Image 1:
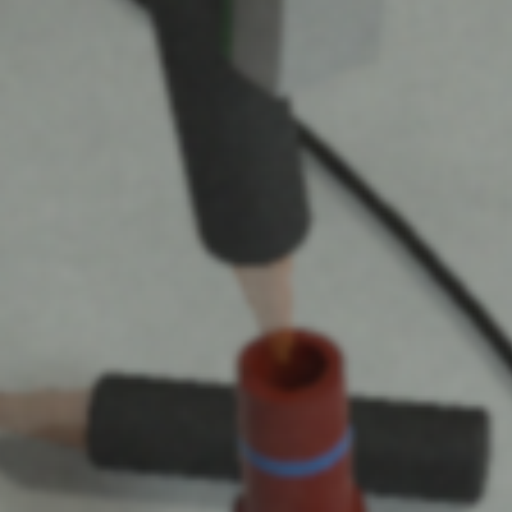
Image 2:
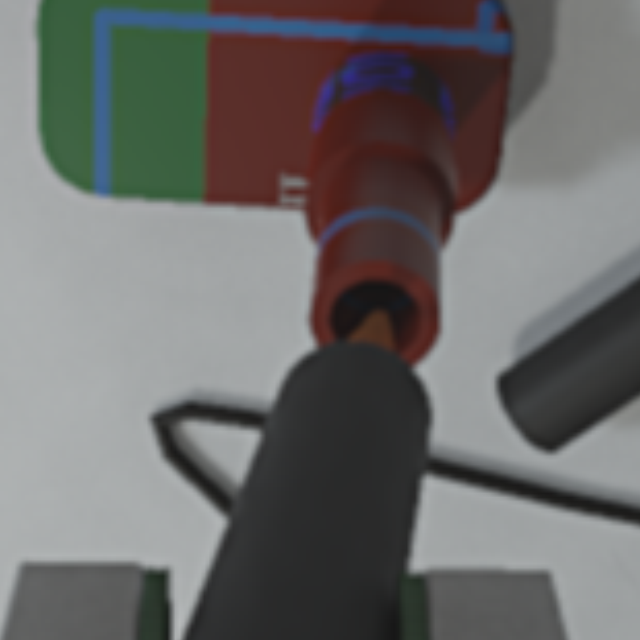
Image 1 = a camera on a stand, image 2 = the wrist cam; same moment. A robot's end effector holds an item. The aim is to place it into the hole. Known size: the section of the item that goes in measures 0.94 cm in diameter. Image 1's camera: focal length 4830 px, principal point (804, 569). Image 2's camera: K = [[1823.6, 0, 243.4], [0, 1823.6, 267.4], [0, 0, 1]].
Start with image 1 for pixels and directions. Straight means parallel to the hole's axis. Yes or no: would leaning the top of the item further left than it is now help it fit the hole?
no

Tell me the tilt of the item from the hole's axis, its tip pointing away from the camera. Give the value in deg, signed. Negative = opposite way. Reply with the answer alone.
9

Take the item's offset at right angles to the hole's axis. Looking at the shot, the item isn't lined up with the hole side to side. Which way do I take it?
Right

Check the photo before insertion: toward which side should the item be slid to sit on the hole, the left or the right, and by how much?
The right, 1.1 mm
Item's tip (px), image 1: (281, 357)
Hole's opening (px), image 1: (290, 365)
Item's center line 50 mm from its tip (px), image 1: (229, 99)
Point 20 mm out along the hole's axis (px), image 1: (283, 247)
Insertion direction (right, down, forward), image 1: [-0.03, 0.71, 0.71]
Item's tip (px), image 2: (379, 319)
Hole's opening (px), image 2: (375, 319)
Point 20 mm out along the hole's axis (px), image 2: (370, 419)
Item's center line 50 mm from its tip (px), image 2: (324, 523)
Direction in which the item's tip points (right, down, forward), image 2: [0.16, -0.30, 0.94]
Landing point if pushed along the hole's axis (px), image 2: (379, 311)
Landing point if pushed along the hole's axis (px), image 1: (282, 366)

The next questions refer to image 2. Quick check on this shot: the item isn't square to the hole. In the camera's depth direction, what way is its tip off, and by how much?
Away from the camera, 9°
